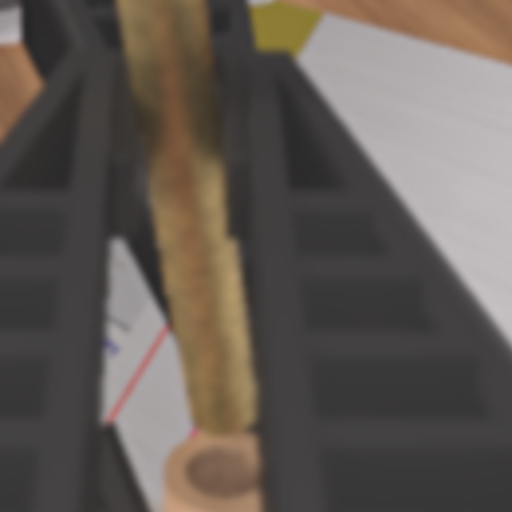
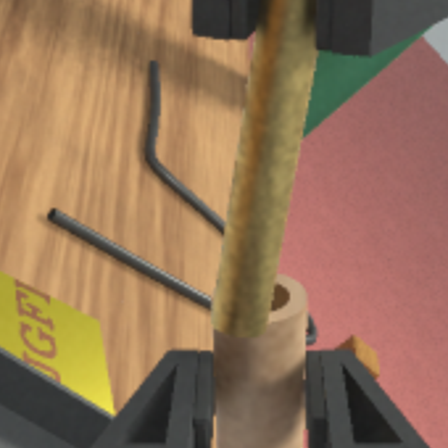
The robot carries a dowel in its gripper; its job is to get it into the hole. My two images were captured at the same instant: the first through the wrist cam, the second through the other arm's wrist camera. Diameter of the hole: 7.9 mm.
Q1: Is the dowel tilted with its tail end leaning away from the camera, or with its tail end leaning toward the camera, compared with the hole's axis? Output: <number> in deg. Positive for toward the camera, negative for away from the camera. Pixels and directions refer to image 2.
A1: -8

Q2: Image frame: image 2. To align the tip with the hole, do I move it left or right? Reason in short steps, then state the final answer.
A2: Tip at (238,324), hole at (259,296)
Gap along the axis ≈ 0.9 mm
Pushed straight in, it lands at (238,330)
Its miss has a component of 20.9 px left
Scale that way ≈ 7.97 px/mm
Offset = 20.9 / 7.97 = 2.6 mm
Answer: right

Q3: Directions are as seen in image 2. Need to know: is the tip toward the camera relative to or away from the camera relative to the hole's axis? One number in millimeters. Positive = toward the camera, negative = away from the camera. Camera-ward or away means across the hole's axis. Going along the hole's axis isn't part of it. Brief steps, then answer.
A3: Image 2: tip at (238,324), hole at (259,296)
Image 1: tip at (222,410), hole at (224,471)
Let g be the gap along the axis, d the offset away from image 2's camera, and s the offset to the right in image 2
s ≈ -2.6 mm
In image 2 it looks -3.4 mm out along the axis: 0.84 g + 0.54 d + 0.01 s = -3.4
In image 1 it looks 6.2 mm out along the axis: 0.74 g - 0.63 d - 0.25 s = 6.2
Solving: g = 0.9 mm, d = -7.7 mm
Answer: 7.7

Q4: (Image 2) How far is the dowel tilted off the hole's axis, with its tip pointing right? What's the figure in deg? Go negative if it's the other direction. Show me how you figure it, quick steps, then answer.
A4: Tip at (238,324)
30 mm back along its center line: (280,80)
If it were straight, that would be at (234,89)
The difference has a component of 46.0 px right
At about 9.28 px/mm, that's 46.0 / 9.28 = 5.0 mm
Its tail end leans asin(5.0 / 30) = 10° that way, so its tip points left
Answer: -10

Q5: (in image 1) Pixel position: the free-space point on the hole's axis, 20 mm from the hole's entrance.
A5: (228,310)

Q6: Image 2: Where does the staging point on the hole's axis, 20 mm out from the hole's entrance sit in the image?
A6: (258,152)

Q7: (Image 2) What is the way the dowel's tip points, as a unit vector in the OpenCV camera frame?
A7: [-0.16, 0.85, 0.50]

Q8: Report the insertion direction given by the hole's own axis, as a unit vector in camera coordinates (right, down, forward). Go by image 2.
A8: [0.00, 0.79, 0.62]

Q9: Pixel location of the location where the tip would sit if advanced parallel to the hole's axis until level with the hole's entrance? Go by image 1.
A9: (222,417)
